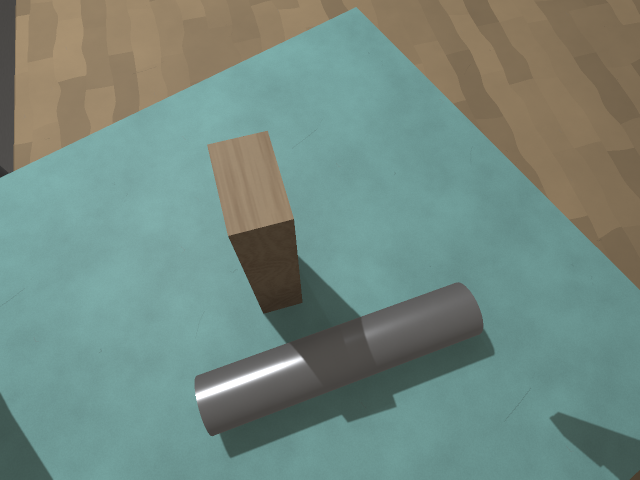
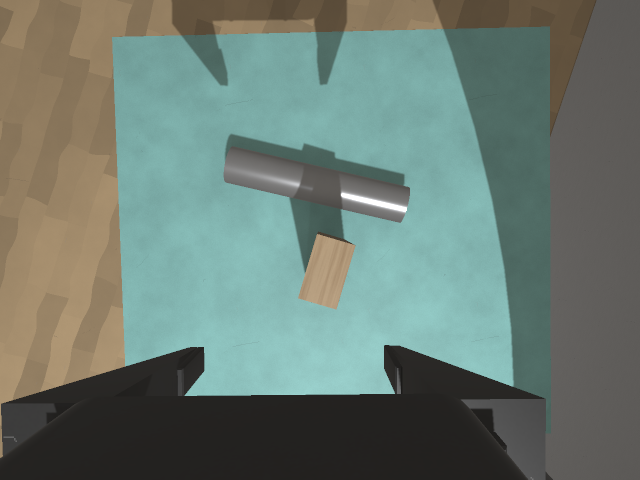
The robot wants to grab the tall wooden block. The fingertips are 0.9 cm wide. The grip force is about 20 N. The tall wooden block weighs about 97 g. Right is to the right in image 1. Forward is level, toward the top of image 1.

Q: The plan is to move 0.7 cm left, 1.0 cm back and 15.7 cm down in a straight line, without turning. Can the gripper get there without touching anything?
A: Yes
